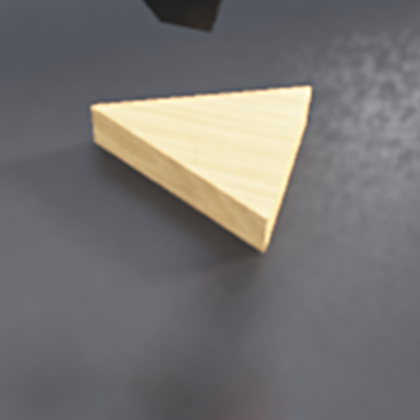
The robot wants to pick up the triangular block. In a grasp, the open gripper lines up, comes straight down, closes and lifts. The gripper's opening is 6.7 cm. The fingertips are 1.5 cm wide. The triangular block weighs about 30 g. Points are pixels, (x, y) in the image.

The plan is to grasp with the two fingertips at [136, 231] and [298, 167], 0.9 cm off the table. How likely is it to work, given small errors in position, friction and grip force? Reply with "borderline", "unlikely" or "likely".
borderline
